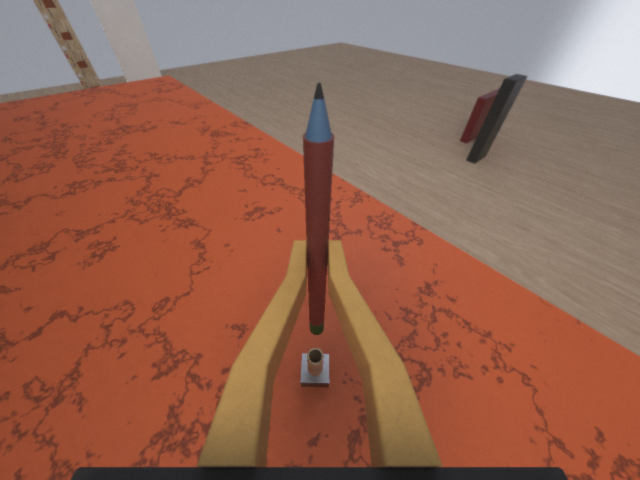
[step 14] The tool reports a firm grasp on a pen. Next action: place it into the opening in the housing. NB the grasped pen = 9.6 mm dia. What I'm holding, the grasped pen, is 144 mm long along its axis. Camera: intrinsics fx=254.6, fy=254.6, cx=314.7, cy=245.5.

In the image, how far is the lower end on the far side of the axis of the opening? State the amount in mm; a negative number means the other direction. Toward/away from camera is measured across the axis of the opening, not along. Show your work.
Lower end at [316, 328], opening at [315, 356]
Gap along the axis ≈ 40.2 mm
Pushed straight in, it lands at [316, 351]
Its miss has a component of 4.2 px away from the camera
Scale that way ≈ 1.29 px/mm
Offset = 4.2 / 1.29 = 3.3 mm
Final answer: 3.3
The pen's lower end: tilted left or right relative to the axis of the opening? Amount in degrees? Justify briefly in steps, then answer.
Lower end at [316, 328]
50 mm back along its center line: [317, 286]
If it were straight, that would be at [317, 286]
The difference has a component of 0.5 px left
At about 1.88 px/mm, that's 0.5 / 1.88 = 0.3 mm
Its back end leans asin(0.3 / 50) = 0° that way
Final answer: 0 deg
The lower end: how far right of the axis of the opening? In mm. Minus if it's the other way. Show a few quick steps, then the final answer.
Lower end at [316, 328], opening at [315, 356]
Gap along the axis ≈ 40.2 mm
Pushed straight in, it lands at [316, 351]
Its miss has a component of 0.7 px right
Scale that way ≈ 1.27 px/mm
Offset = 0.7 / 1.27 = 0.6 mm
Final answer: 0.6
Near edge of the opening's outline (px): [315, 362]
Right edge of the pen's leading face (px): [322, 329]
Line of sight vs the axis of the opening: 20 deg
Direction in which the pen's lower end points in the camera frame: [0.00, 0.69, 0.73]
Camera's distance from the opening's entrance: 21.7 cm
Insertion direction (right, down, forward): [-0.01, 0.69, 0.73]
